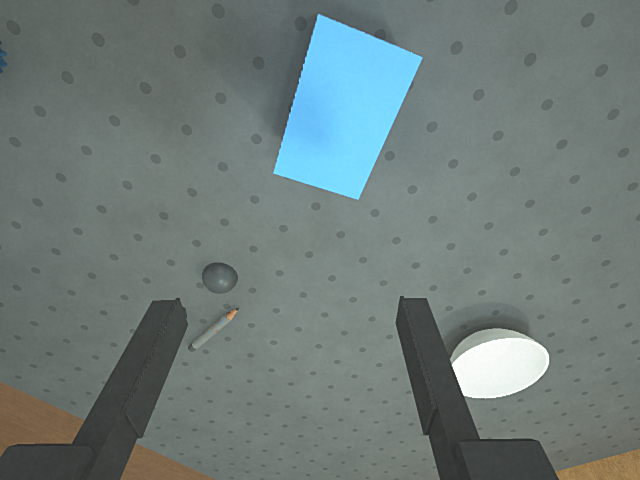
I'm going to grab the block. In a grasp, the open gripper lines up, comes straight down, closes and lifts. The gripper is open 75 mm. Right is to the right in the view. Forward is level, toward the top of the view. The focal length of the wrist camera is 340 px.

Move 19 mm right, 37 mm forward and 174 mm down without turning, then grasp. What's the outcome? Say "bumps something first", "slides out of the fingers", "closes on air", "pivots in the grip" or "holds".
bumps something first

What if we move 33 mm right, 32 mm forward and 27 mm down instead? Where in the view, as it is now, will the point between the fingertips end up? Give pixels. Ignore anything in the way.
(380, 194)

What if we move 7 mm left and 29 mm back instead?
(277, 362)
